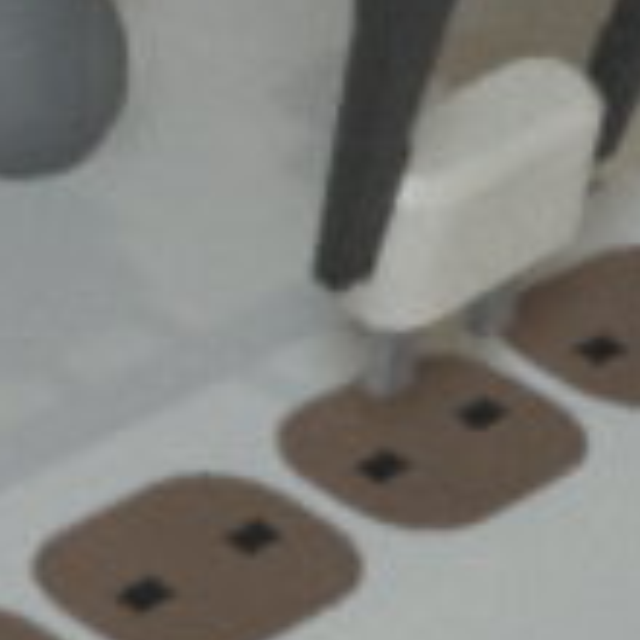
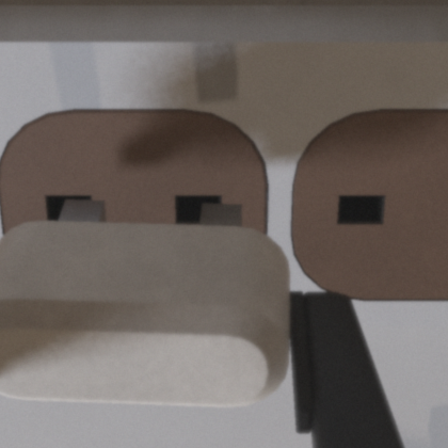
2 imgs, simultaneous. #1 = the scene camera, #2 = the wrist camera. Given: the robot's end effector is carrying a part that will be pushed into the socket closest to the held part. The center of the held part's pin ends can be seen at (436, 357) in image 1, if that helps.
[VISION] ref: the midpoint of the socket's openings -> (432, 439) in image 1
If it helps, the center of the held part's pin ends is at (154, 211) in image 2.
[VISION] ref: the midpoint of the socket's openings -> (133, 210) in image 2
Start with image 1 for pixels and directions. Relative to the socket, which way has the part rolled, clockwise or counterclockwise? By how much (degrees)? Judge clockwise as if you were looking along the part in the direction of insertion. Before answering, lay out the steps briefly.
Across its leading end, its midline runs from (426, 350) to (446, 364)
Matched to the socket, that would run from (426, 350) to (446, 364)
So it's rolled about 0°
So: 0°

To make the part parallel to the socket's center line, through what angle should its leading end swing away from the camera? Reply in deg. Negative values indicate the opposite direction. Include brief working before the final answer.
Leading end at (436, 357)
30 mm back along its center line: (468, 181)
If it were straight, that would be at (469, 172)
The difference has a component of 8.4 px towards the camera
At about 3.7 px/mm, that's 8.4 / 3.7 = 2.3 mm
Its tail end leans asin(2.3 / 30) = 4° that way, so its leading end points away from the camera
So: -4

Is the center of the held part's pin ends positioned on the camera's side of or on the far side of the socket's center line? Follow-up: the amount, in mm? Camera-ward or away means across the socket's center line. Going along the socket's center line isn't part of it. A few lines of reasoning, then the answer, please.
Image 1: leading end at (436, 357), socket at (432, 439)
Image 2: leading end at (154, 211), socket at (133, 210)
Let g be the gap along the axis, d the offset away from image 1's camera, and s the offset to the right in image 1
s ≈ -1.5 mm
In image 1 it looks 11.5 mm out along the axis: 0.84 g + 0.55 d = 11.5
In image 2 it looks -0.3 mm out along the axis: 0.47 g - 0.63 d + 0.62 s = -0.3
Solving: g = 9.6 mm, d = 6.2 mm
So: Far side, 6.2 mm

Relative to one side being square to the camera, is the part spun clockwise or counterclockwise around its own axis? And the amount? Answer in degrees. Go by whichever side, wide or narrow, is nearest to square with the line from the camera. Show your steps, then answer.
Across its leading end, its midline runs from (426, 350) to (446, 364)
Square to the camera, that would run from (423, 355) to (450, 360)
So it's rolled about 36° clockwise
So: Clockwise, 36°
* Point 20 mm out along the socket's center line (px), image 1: (453, 320)
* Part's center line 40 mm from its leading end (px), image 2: (121, 364)
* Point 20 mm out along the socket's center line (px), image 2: (125, 269)
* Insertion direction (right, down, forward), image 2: [0.00, -0.52, 0.85]
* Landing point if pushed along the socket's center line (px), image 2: (157, 184)
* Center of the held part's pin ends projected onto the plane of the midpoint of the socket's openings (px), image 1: (426, 414)
